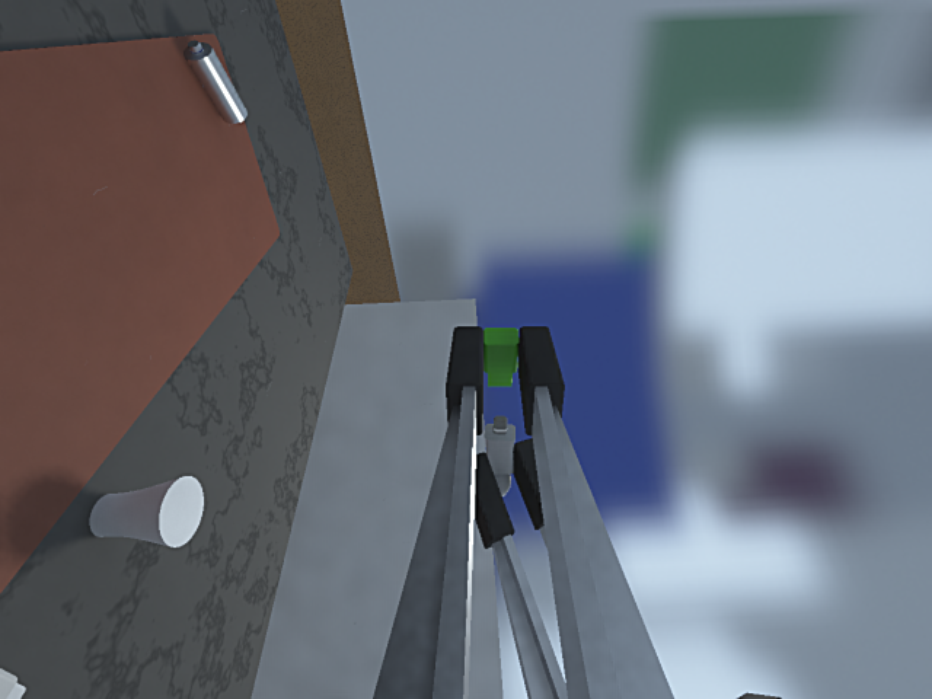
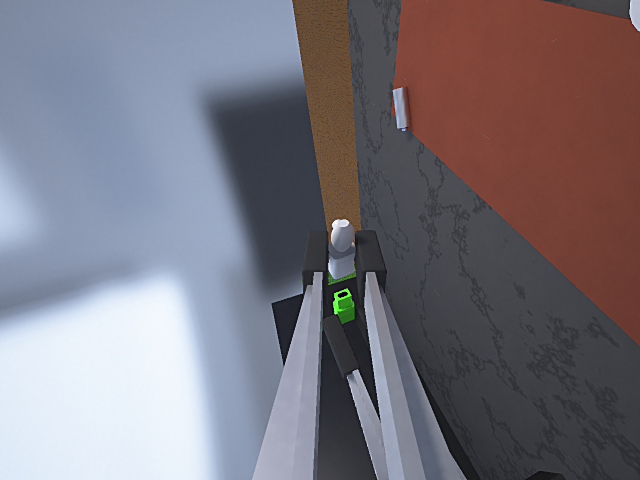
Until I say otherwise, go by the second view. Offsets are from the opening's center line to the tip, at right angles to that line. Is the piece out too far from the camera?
No
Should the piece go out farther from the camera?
Yes
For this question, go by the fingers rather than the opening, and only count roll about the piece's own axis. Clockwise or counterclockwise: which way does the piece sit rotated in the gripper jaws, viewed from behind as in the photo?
Counterclockwise
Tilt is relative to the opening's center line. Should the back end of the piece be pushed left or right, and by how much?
Left, 4.4°
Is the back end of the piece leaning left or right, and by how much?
Right, 4.4°
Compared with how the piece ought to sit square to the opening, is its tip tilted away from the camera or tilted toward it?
Away from the camera
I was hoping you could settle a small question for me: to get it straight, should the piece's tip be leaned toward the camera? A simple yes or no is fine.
Yes
